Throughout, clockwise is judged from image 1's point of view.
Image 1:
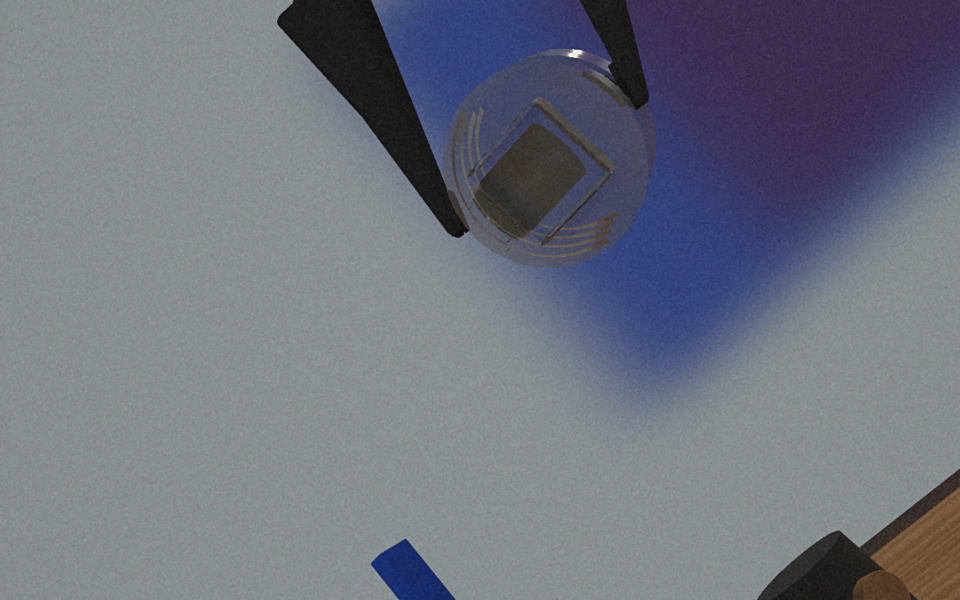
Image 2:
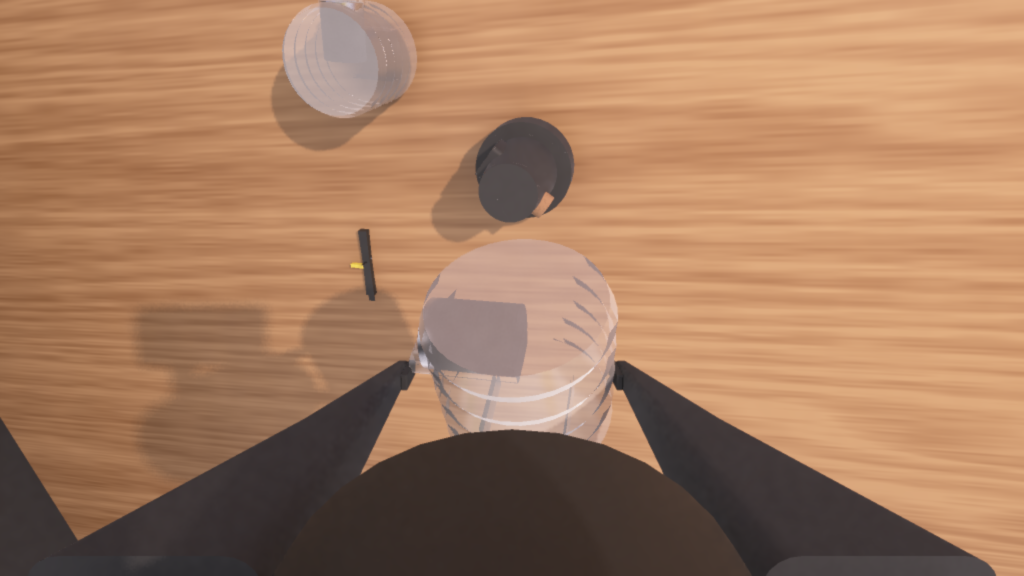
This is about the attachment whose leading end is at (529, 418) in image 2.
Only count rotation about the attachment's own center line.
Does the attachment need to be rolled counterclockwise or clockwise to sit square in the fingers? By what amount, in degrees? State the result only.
clockwise, 10.9°
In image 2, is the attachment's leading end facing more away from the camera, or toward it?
away
